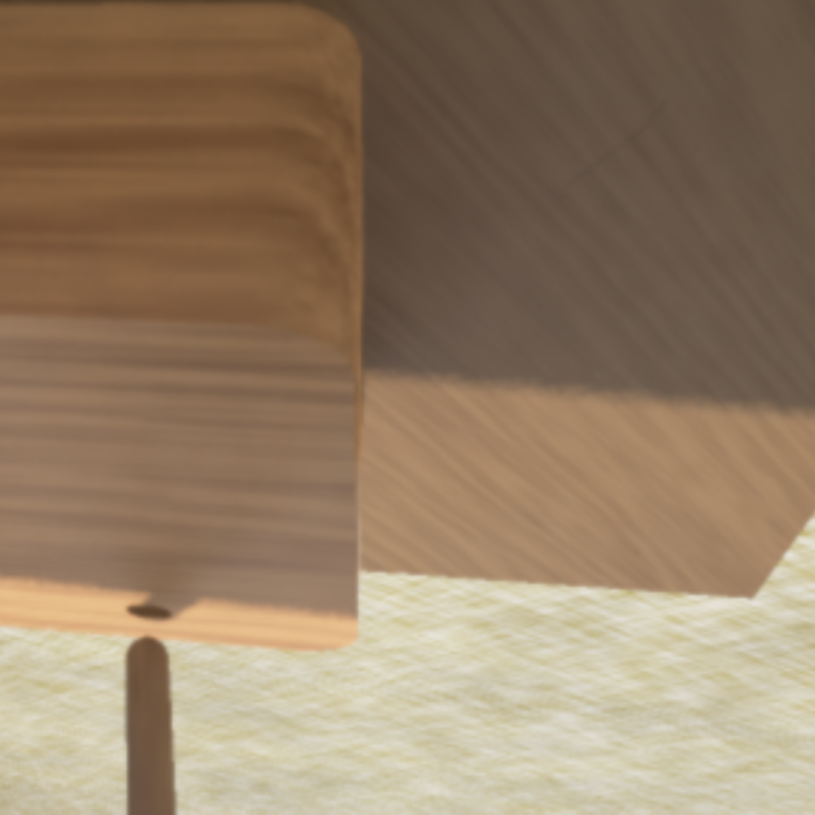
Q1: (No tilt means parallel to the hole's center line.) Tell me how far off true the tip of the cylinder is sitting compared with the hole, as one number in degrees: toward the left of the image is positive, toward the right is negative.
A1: 6.5°

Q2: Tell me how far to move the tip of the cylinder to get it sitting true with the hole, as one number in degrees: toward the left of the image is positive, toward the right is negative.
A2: -6.5°

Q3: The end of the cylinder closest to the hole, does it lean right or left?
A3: It leans left.

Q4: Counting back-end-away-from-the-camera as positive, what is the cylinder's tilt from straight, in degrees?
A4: -24.8 degrees

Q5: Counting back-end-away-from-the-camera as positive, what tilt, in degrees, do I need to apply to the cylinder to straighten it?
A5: 24.8 degrees

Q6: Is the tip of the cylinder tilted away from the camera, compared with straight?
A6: Yes
